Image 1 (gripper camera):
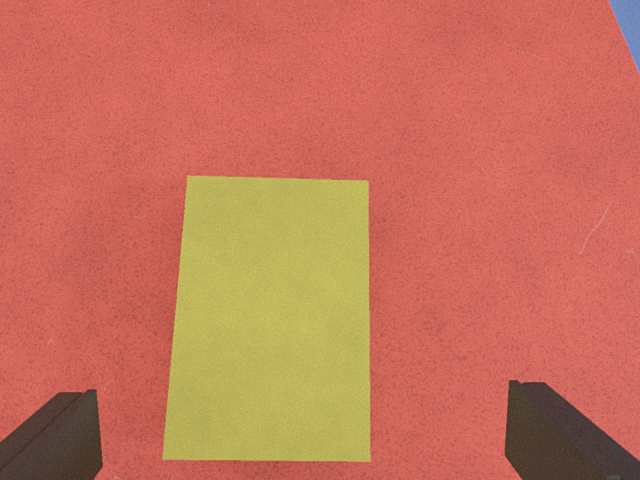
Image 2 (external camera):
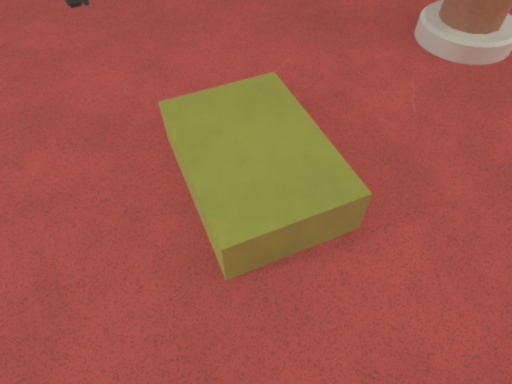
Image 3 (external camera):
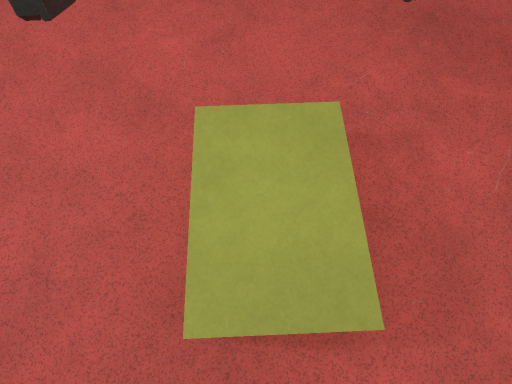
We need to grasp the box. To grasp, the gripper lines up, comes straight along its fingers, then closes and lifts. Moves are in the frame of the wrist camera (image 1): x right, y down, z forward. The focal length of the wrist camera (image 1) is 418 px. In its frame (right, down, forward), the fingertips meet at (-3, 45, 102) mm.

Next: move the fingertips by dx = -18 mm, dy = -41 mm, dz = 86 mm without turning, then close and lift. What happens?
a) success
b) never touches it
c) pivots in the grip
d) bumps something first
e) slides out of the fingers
b

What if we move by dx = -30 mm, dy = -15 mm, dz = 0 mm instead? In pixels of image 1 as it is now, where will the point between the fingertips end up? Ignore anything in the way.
(185, 360)

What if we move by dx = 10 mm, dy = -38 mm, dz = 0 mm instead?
(346, 267)

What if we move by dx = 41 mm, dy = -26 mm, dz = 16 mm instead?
(451, 305)

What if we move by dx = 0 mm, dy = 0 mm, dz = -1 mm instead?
(306, 423)

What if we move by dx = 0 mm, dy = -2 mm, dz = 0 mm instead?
(306, 414)
